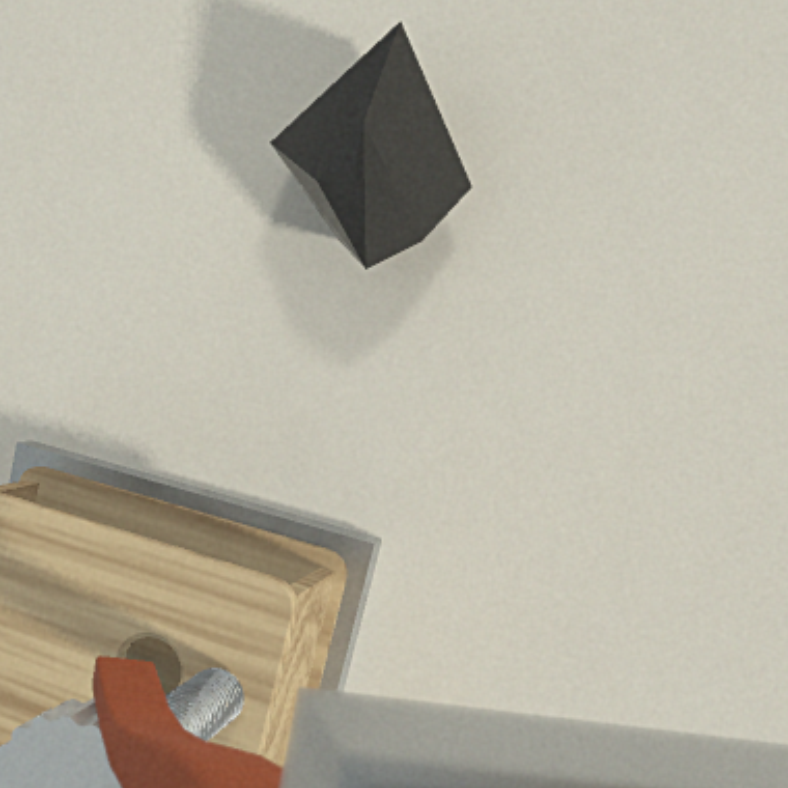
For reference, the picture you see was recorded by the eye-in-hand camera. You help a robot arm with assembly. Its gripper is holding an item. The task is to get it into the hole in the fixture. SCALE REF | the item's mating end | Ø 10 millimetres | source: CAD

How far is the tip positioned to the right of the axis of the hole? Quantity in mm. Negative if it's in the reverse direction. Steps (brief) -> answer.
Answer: Tip at (218, 694), hole at (149, 669)
Gap along the axis ≈ 1.8 mm
Pushed straight in, it lands at (221, 691)
Its miss has a component of 73.3 px right
Scale that way ≈ 5.33 px/mm
Offset = 73.3 / 5.33 = 13.8 mm
Answer: +13.8
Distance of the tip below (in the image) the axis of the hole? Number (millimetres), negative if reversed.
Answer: +2.2
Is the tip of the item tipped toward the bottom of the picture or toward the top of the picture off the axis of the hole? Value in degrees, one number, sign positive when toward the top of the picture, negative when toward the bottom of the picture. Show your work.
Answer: Tip at (218, 694)
30 mm back along its center line: (149, 745)
If it were straight, that would be at (148, 745)
The difference has a component of 0.1 px toward the bottom of the picture
At about 6.44 px/mm, that's 0.1 / 6.44 = 0.0 mm
Its back end leans asin(0.0 / 30) = 0° that way
Answer: 0
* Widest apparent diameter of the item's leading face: 57 px
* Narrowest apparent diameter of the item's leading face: 50 px
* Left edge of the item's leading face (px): (192, 690)
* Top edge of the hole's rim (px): (149, 638)
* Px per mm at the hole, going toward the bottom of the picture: 5.4
